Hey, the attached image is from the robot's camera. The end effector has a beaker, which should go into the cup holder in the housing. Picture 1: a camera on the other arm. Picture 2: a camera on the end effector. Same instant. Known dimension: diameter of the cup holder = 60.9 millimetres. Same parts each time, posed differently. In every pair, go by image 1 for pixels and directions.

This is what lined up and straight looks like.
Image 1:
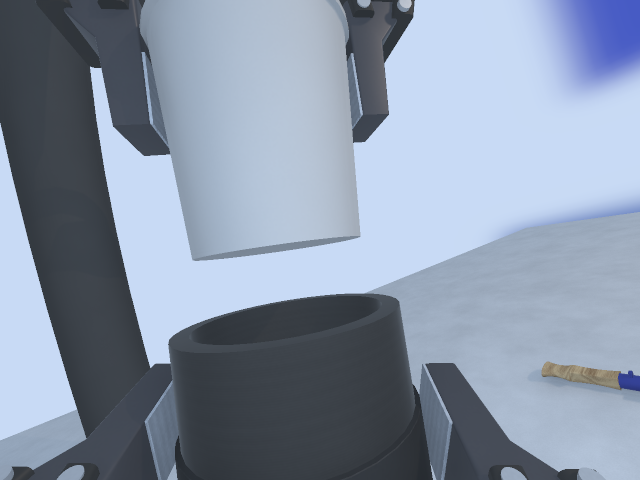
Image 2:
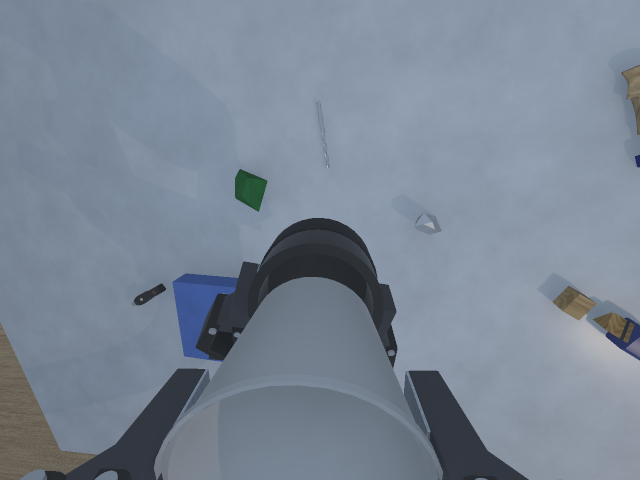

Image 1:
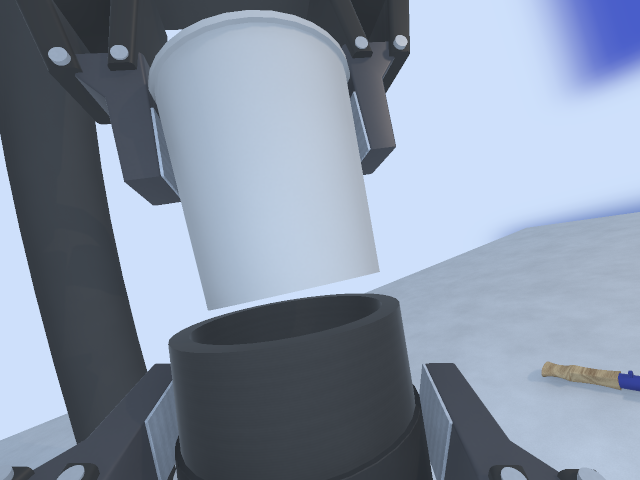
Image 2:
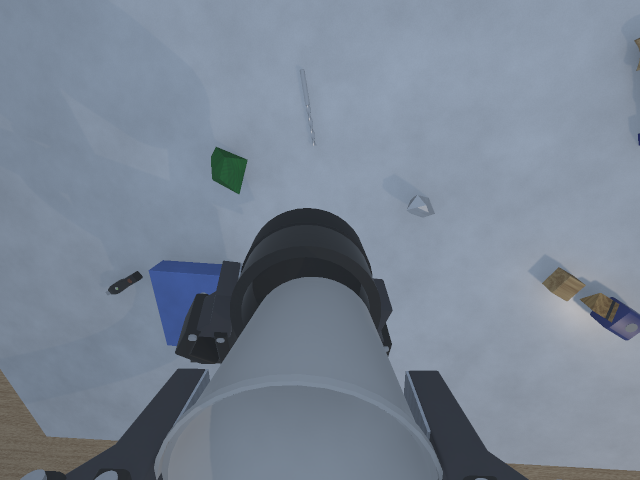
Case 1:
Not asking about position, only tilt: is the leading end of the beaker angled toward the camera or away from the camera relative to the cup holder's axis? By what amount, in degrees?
5.5° toward

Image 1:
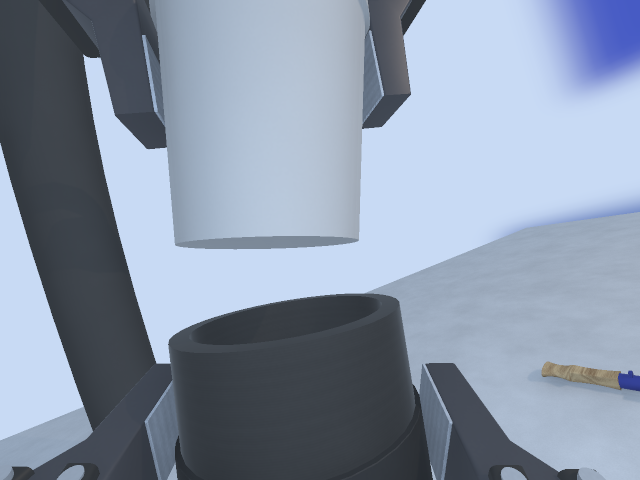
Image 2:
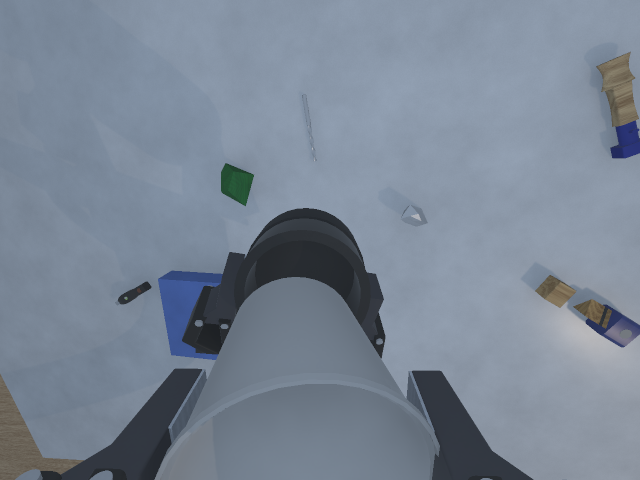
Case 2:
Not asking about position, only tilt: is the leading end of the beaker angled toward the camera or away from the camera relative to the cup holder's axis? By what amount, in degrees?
0.3° toward
